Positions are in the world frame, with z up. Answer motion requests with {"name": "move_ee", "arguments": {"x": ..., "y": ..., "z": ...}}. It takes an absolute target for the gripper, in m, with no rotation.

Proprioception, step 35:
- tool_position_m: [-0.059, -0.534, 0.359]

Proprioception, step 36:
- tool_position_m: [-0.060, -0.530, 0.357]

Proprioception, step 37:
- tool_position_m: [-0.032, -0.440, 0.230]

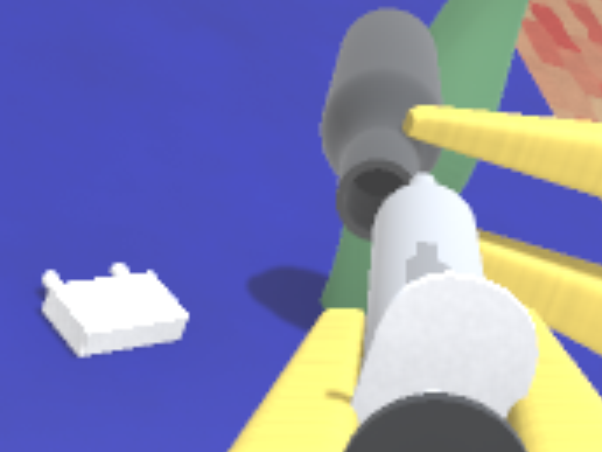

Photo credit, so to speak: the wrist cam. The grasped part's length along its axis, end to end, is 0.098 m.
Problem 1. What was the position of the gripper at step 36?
[-0.060, -0.530, 0.357]
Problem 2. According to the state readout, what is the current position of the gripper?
[-0.032, -0.440, 0.230]
